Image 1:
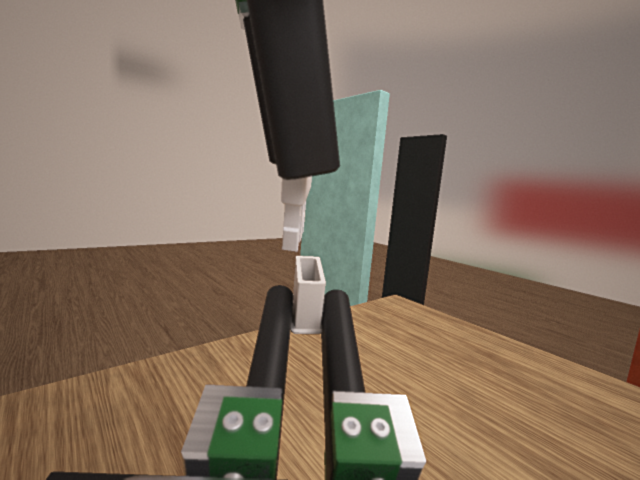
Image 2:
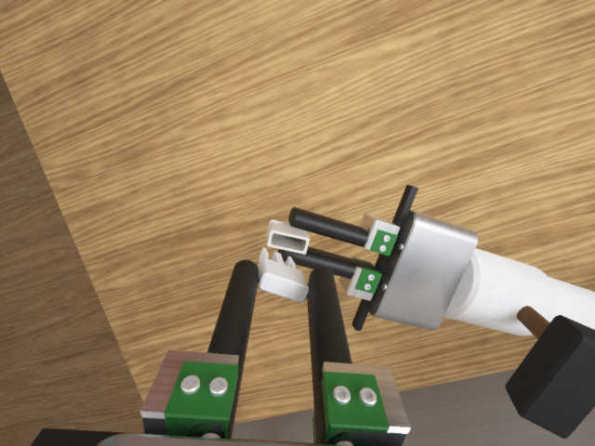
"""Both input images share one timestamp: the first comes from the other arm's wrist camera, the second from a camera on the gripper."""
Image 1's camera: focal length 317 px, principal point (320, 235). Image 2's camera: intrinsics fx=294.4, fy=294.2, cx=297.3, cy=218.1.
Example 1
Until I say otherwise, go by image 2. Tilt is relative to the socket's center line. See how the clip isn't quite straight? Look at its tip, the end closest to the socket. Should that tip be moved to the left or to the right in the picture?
Right
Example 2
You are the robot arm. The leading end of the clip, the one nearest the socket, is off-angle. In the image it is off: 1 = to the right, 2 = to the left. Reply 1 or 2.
2
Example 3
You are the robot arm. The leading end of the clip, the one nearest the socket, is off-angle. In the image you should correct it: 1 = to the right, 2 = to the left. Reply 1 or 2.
1
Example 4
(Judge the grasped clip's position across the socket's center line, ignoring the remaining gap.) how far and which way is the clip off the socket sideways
9.0 mm left
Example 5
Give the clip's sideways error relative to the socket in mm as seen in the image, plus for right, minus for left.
-9.0 mm
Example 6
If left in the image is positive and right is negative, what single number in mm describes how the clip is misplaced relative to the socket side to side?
+9.0 mm
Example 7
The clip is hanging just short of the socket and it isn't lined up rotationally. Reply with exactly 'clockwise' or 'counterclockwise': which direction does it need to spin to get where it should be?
counterclockwise
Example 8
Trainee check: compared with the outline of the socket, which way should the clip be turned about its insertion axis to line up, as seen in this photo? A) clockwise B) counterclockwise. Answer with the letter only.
B
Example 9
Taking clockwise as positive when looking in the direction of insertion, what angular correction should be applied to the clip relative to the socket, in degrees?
-10°
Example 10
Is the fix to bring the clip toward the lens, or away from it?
Toward the lens, 6.1 mm.
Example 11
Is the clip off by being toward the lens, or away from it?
Away from the lens, 6.1 mm.
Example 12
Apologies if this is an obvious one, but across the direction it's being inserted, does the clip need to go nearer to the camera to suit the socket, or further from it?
nearer
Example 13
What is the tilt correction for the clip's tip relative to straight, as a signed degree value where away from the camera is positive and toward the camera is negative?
+2°
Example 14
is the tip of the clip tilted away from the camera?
no
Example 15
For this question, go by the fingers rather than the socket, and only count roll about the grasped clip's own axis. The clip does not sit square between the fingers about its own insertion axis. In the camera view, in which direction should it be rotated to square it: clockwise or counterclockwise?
Counterclockwise
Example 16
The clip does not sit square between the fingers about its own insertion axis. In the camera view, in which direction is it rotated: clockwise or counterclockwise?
Clockwise
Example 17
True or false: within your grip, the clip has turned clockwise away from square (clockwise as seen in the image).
True
